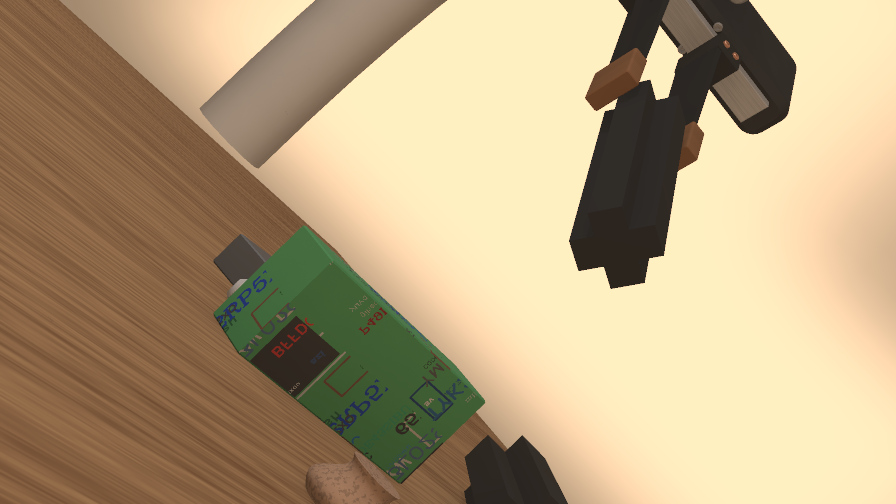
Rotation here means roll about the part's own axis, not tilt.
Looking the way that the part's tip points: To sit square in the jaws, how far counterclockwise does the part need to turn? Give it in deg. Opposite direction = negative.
-22

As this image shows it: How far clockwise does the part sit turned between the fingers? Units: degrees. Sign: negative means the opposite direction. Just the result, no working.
22
